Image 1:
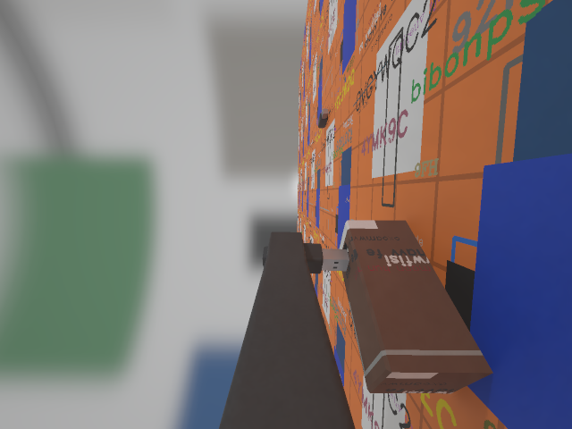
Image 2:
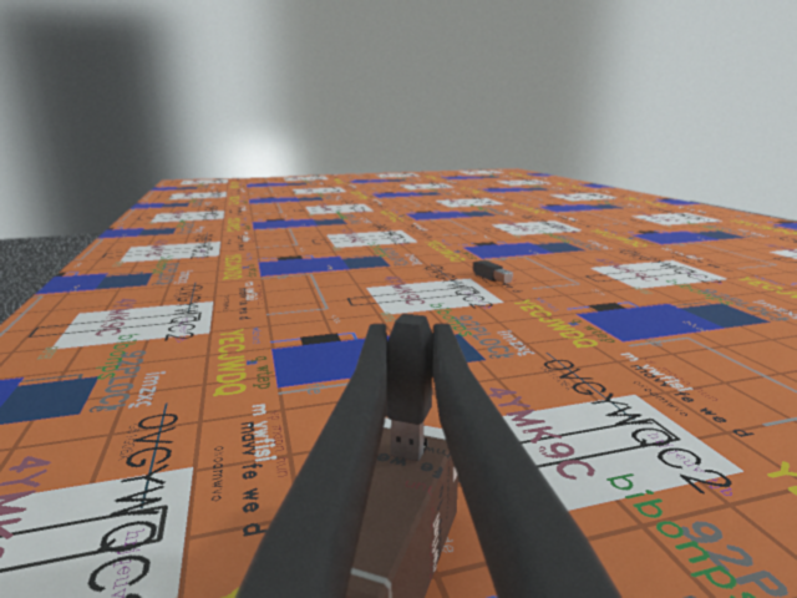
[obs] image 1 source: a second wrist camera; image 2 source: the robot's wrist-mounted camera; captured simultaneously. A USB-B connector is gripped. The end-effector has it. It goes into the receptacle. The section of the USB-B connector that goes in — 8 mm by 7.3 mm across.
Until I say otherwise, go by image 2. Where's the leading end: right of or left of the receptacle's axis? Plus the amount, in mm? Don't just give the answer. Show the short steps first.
Leading end at (408, 451), receptacle at (413, 443)
Gap along the axis ≈ 0.2 mm
Pushed straight in, it lands at (408, 452)
Its miss has a component of 4.5 px left
Scale that way ≈ 3.6 px/mm
Offset = 4.5 / 3.6 = 1.2 mm
So: left, 1.2 mm
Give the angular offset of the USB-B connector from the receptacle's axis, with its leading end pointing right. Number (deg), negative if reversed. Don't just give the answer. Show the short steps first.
Leading end at (408, 451)
30 mm back along its center line: (410, 350)
If it were straight, that would be at (409, 351)
The difference has a component of 1.4 px right
At about 3.9 px/mm, that's 1.4 / 3.9 = 0.4 mm
Its rear end leans asin(0.4 / 30) = 1° that way, so its leading end points left
So: -1
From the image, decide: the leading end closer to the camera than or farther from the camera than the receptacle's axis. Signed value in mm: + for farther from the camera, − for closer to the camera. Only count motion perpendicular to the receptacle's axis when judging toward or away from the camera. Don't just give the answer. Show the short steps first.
Image 2: leading end at (408, 451), receptacle at (413, 443)
Image 1: leading end at (346, 259), receptacle at (345, 252)
Let g be the gap along the axis, d the offset away from image 2's camera, and s the offset to the right in image 2
s ≈ -1.3 mm
In image 2 it looks -2.2 mm out along the axis: 0.83 g + 0.56 d = -2.2
In image 1 it looks 3.3 mm across the axis (down is positive): -0.53 d - 0.85 s = 3.3
Solving: g = 0.1 mm, d = -4.1 mm
So: -4.1
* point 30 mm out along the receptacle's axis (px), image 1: (282, 251)
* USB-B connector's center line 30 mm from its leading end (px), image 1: (282, 257)
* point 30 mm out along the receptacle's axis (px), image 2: (413, 345)
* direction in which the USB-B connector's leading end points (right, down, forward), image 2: [-0.01, 0.95, 0.31]
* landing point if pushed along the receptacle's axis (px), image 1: (347, 259)
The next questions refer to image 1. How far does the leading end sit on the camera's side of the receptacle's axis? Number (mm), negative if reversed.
2.9
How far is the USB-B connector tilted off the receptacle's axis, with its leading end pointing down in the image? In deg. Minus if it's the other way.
1
